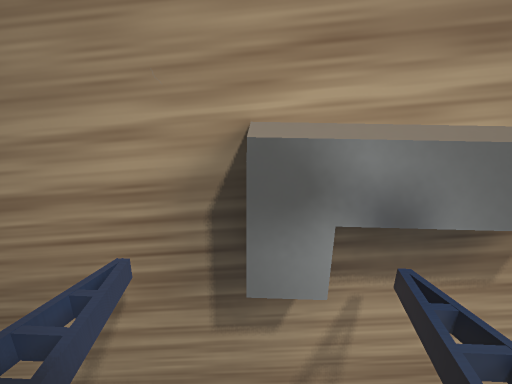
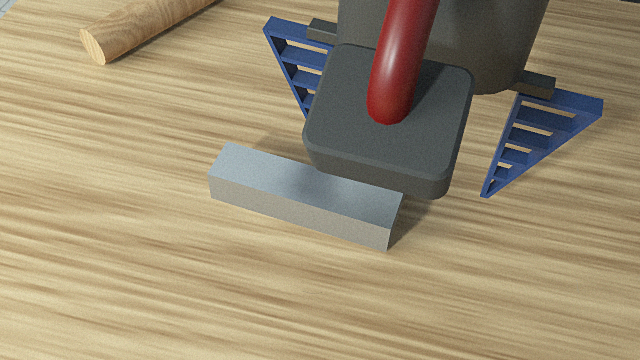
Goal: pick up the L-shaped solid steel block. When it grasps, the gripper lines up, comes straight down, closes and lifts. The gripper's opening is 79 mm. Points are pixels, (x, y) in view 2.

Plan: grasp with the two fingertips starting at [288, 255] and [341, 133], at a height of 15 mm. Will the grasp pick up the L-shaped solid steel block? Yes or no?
Yes
